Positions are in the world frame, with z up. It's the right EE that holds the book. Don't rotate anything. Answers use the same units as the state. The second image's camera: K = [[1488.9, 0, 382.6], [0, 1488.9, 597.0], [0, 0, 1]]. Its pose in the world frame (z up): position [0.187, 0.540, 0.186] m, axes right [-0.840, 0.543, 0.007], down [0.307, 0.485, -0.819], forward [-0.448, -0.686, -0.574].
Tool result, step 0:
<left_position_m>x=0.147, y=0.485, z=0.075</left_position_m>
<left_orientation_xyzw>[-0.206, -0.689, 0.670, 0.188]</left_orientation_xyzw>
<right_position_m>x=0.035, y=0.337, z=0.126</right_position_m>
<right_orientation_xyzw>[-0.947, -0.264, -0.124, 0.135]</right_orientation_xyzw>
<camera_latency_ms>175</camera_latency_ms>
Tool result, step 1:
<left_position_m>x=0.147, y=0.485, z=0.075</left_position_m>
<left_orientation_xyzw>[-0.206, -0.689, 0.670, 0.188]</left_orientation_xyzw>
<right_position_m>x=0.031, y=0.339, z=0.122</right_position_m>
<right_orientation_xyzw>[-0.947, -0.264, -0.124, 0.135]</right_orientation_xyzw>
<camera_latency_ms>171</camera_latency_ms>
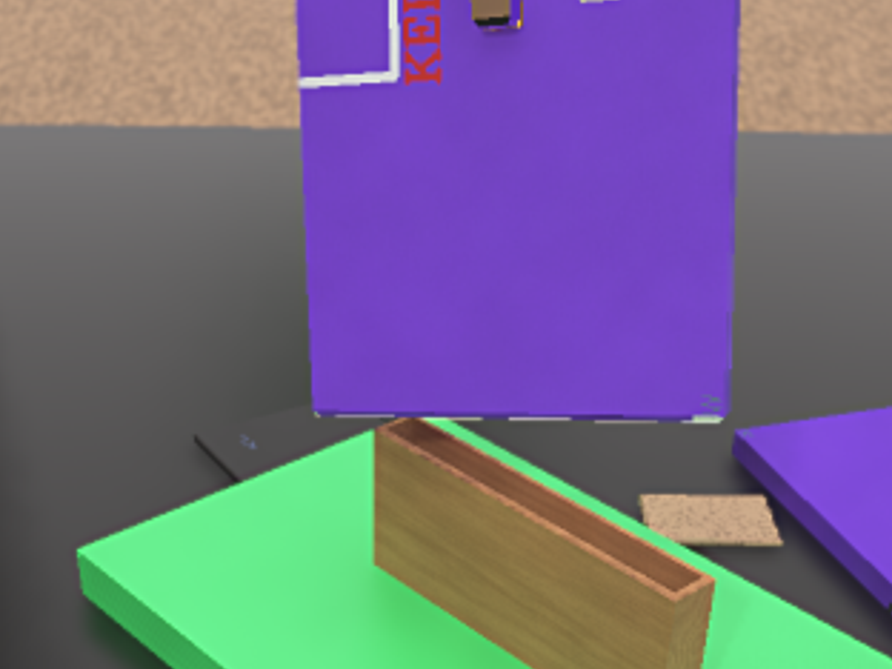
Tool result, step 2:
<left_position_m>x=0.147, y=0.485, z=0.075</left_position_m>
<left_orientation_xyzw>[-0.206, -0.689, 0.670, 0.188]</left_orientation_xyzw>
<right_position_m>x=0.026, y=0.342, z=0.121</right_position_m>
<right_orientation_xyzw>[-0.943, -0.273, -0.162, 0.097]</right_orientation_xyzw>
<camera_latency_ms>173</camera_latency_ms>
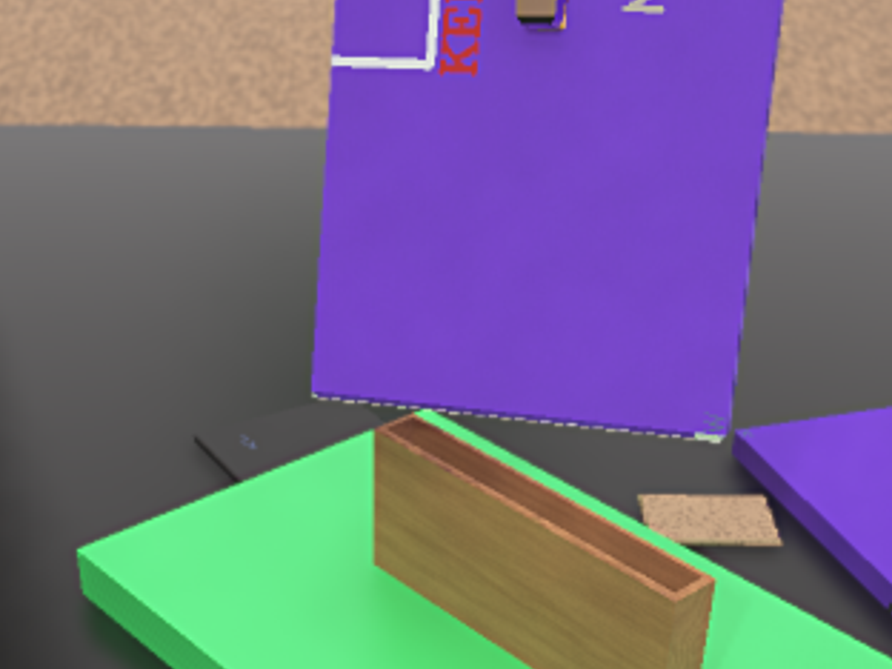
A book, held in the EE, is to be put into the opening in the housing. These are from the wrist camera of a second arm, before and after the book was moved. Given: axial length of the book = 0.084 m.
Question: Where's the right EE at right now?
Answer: x=0.026, y=0.342, z=0.121
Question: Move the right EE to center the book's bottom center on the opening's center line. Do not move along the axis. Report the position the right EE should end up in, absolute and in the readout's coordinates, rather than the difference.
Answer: x=0.020, y=0.341, z=0.121
